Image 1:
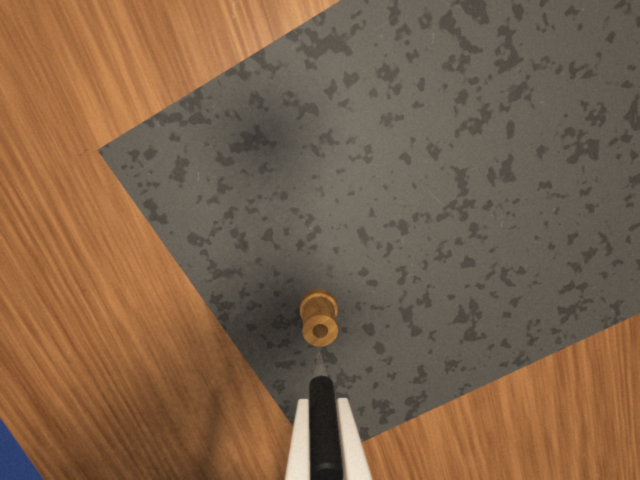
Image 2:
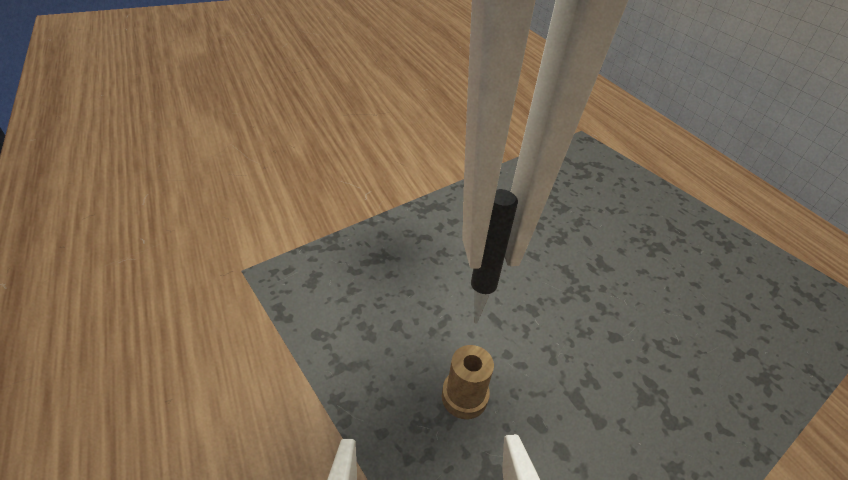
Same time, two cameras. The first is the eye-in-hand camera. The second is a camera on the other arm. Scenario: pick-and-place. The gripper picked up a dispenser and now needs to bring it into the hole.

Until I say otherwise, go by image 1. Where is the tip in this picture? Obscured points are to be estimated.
x=319, y=352
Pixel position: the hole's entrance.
x=320, y=331
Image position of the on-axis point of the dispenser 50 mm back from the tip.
x=323, y=427
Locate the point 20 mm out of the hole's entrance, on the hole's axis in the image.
x=321, y=349
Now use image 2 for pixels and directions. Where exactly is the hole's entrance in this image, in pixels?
x=472, y=363
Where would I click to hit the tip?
x=475, y=322
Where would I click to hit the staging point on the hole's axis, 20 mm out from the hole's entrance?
x=478, y=339
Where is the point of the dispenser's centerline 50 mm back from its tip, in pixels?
x=493, y=242
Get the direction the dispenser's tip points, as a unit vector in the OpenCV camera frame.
[-0.05, 0.72, 0.69]
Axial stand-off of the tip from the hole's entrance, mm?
28.4 mm
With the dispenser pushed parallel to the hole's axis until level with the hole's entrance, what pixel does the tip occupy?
x=468, y=356
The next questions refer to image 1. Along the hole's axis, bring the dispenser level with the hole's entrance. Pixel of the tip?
x=317, y=325
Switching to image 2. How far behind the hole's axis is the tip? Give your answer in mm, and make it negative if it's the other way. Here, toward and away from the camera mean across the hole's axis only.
2.7
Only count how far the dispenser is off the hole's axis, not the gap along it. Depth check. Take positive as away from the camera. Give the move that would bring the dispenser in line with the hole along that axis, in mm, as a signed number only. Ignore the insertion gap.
-2.7
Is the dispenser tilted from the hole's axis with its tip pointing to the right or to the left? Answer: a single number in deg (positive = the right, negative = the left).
0
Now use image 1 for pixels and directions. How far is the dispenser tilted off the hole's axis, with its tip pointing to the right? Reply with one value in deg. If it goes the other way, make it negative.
0
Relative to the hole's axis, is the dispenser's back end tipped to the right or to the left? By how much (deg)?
0°
